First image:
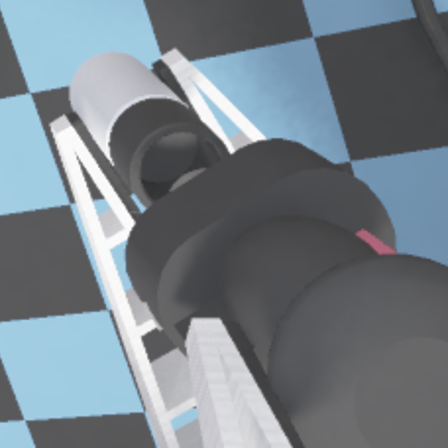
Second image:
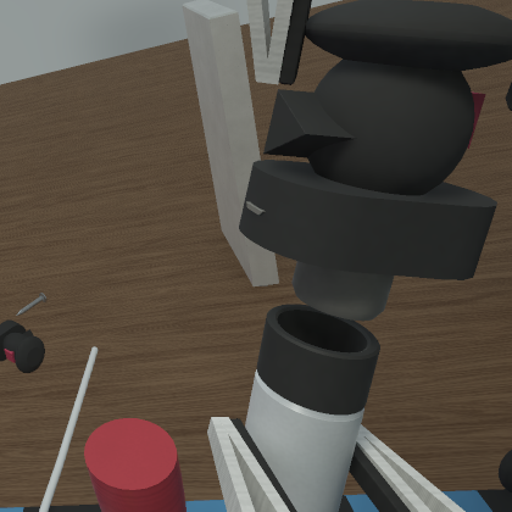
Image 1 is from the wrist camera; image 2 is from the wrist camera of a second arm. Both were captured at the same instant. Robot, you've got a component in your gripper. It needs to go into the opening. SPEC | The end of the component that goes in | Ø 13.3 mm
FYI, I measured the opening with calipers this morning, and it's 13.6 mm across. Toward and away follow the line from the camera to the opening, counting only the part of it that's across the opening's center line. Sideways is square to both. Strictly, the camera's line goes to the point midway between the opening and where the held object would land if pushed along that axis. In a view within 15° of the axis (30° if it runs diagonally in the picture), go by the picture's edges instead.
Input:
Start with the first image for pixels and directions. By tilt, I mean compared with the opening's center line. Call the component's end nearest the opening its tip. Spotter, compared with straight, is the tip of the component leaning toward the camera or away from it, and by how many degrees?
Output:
Away from the camera, 2°
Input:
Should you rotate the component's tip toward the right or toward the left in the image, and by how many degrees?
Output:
Toward the right, 4°
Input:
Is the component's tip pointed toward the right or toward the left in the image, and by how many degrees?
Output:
Toward the left, 4°
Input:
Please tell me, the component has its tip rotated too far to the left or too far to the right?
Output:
Too far to the left.
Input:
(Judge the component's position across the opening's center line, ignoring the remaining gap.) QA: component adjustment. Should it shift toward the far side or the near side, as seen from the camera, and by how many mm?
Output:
Near side, 2.3 mm
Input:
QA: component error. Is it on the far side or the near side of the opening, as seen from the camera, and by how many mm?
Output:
Far side, 2.3 mm
